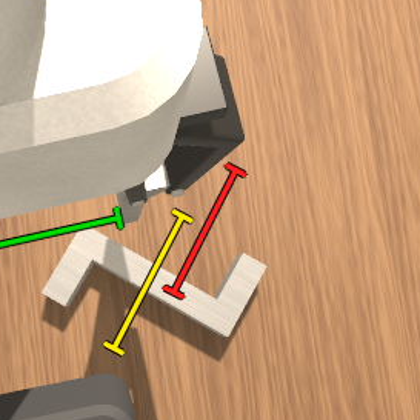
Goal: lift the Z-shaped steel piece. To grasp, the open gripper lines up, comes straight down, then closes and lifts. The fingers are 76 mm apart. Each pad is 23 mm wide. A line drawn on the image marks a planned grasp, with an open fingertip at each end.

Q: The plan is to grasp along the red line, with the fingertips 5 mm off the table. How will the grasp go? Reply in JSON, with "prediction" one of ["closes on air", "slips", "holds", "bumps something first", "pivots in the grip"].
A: {"prediction": "bumps something first"}
